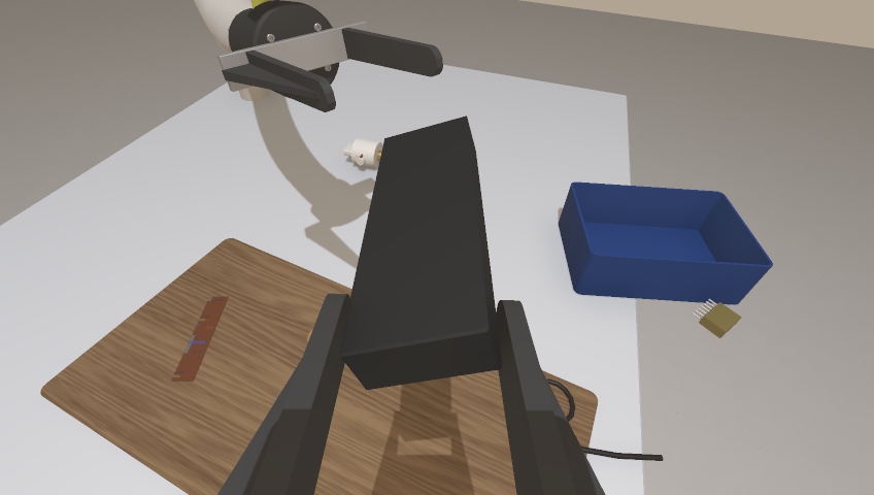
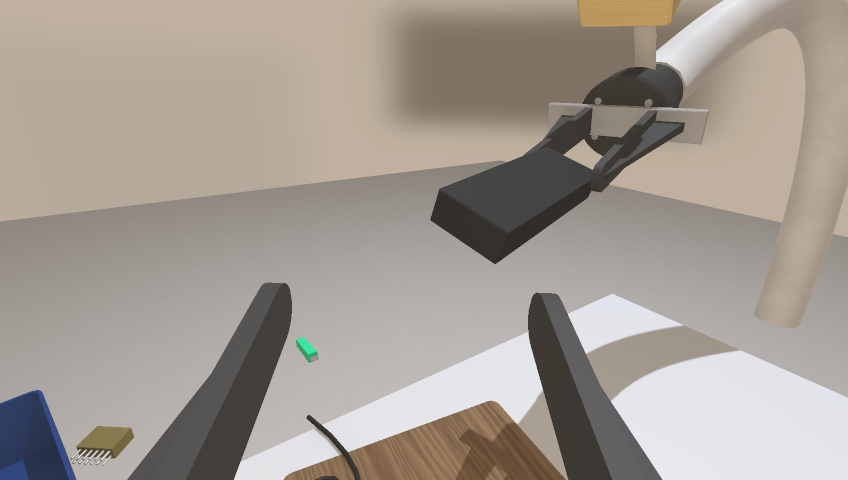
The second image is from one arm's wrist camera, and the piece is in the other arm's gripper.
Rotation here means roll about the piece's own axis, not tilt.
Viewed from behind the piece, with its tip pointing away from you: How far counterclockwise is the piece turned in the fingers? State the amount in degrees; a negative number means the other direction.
19.2
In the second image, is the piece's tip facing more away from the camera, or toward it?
toward
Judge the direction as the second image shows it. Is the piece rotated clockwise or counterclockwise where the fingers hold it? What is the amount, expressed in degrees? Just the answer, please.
clockwise, 19.2 deg
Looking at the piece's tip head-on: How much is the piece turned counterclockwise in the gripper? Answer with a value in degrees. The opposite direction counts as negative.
-19.2
